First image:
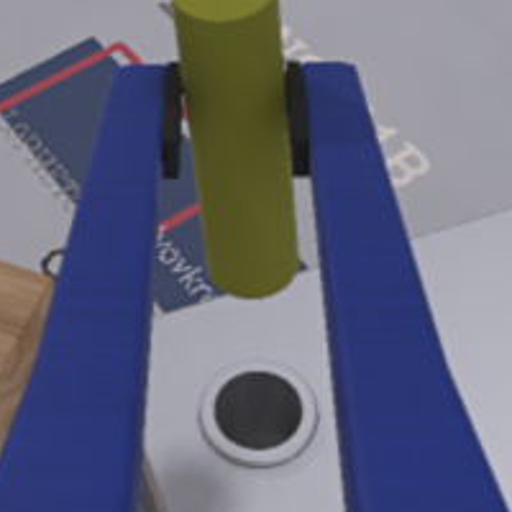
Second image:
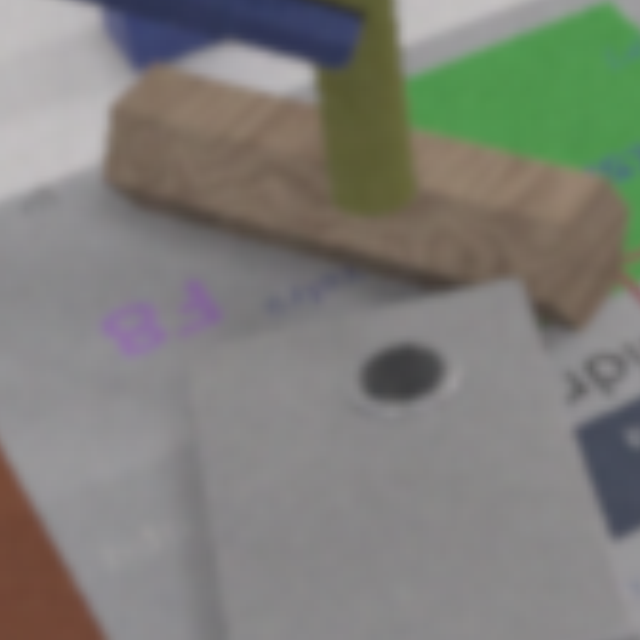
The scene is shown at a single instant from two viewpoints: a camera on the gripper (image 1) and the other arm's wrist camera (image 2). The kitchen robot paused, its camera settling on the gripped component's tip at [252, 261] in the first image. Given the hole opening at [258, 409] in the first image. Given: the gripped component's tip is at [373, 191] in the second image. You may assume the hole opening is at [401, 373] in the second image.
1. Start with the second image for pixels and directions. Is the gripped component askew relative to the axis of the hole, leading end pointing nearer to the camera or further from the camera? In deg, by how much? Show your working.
If it were straight, the gripped component would be seen about 53° from end-on
It's seen about 55° from end-on
Its upper end leans 55 - 53 = 2° further from the camera, so its leading end points nearer to the camera
=> 2° nearer
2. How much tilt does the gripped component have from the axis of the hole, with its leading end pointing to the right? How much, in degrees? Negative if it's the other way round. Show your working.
Leading end at [373, 191]
20 mm back along its center line: [357, 57]
If it were straight, that would be at [349, 62]
The difference has a component of 7.9 px to the right
At about 8.33 px/mm, that's 7.9 / 8.33 = 0.9 mm
Its upper end leans asin(0.9 / 20) = 3° that way, so its leading end points to the left
=> -3
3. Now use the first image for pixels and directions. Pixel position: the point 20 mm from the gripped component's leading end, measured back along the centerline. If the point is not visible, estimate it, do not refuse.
[240, 147]
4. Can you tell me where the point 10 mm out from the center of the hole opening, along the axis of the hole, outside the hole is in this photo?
[257, 366]
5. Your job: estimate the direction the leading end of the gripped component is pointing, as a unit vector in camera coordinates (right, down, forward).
[0.10, 0.76, 0.64]
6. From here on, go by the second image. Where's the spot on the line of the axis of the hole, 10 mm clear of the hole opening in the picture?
[391, 317]
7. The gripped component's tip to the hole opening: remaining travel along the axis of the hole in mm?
30.9 mm
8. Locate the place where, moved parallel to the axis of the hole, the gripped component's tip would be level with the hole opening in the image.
[406, 372]
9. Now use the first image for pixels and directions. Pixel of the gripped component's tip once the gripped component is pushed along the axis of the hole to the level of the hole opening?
[256, 405]
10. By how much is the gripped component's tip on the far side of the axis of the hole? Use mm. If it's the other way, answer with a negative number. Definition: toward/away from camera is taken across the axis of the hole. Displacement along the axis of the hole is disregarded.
0.7
